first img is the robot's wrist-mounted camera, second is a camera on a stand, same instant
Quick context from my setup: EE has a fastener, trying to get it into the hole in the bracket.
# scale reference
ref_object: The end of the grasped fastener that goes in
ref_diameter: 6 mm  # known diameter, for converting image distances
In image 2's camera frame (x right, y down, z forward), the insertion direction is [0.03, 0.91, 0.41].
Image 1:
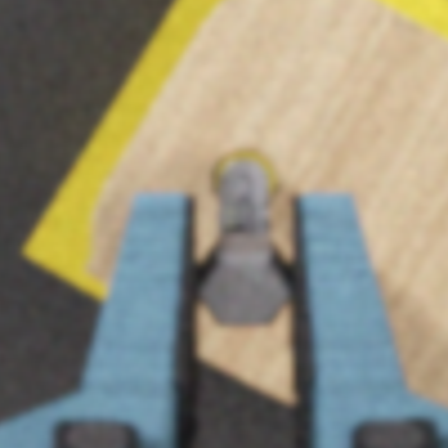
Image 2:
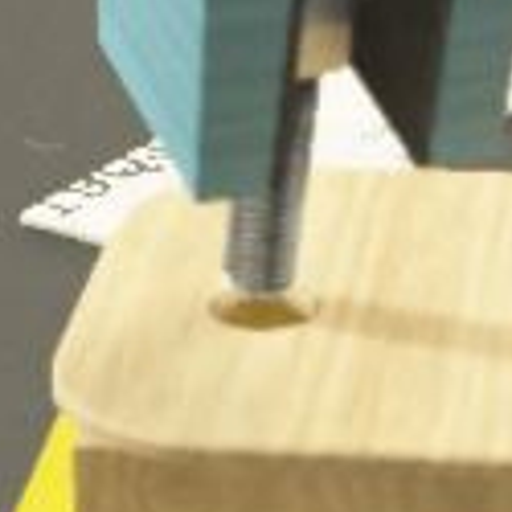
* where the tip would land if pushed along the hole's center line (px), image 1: (244,174)
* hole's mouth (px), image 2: (264,306)
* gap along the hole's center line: 2.3 mm
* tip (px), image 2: (258,275)
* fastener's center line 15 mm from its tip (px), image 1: (244,238)
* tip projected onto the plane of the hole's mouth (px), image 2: (259,303)
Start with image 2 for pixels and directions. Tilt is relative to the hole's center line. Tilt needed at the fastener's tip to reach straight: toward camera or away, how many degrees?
Toward, 14.3°
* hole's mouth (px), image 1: (245,180)
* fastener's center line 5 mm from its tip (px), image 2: (264,224)
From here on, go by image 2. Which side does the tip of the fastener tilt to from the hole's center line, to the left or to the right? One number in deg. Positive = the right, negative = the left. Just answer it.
-6.8
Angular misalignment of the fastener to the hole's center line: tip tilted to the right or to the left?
left
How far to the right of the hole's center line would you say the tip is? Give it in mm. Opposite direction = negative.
-0.4
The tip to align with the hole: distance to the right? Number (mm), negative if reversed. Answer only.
+0.4
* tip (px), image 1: (243,178)
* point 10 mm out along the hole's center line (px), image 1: (243,197)
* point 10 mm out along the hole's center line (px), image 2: (261,186)
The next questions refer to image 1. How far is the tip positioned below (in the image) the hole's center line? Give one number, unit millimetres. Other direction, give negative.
-0.8
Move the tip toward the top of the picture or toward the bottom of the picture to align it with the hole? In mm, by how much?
0.8 mm down
